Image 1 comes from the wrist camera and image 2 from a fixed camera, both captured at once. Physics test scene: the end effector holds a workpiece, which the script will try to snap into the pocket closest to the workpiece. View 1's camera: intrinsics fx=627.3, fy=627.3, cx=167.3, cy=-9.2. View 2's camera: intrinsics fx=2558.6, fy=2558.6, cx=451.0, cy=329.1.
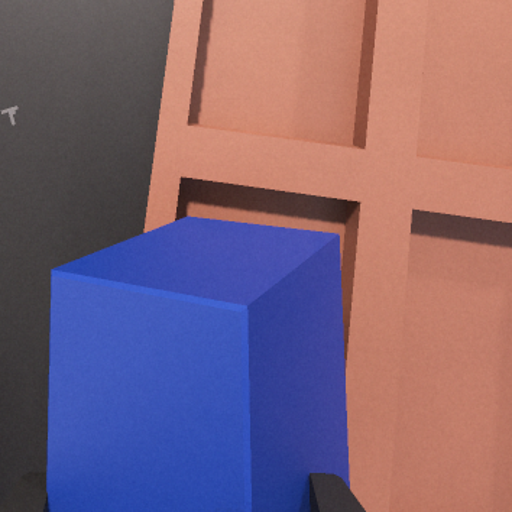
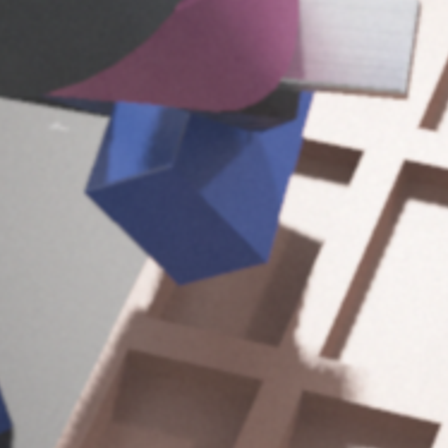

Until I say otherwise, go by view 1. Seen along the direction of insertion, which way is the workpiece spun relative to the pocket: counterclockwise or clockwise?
It's spun counterclockwise.
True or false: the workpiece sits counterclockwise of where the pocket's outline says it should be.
True.
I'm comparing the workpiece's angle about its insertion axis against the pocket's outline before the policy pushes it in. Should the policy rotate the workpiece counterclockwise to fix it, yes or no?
No.
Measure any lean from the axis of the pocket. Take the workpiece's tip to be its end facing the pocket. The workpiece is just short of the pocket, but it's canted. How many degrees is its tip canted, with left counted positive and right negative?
-28°
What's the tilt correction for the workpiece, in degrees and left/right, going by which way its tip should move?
28° left
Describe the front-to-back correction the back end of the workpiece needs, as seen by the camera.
Leaning away from the camera
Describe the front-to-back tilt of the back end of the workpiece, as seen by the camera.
Leaning toward the camera
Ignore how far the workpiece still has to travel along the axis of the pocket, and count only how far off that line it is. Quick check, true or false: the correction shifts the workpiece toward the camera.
False
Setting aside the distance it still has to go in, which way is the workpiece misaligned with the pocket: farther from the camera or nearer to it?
Nearer
